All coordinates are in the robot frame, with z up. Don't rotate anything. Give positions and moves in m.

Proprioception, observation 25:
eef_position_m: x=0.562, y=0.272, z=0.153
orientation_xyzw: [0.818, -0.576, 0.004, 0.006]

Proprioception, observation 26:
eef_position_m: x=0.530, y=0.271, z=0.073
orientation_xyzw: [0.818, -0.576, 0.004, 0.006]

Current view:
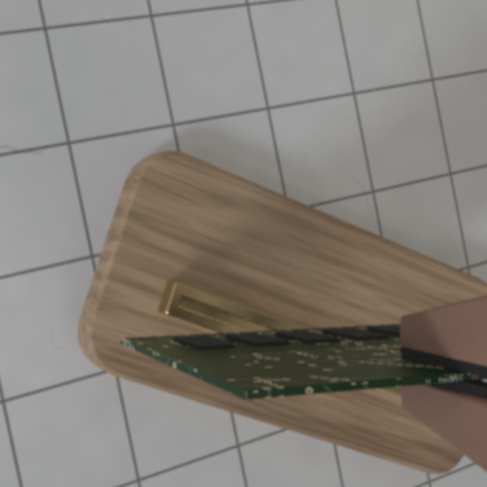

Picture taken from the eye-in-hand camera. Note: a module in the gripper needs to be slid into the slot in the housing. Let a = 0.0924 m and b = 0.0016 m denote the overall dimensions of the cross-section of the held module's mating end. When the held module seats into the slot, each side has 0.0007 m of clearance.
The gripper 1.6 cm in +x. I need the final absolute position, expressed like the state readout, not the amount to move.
x=0.546, y=0.271, z=0.073

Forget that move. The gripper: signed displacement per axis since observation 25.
x=-0.032, y=-0.001, z=-0.080

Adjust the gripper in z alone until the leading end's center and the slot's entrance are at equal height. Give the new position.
x=0.530, y=0.271, z=0.062
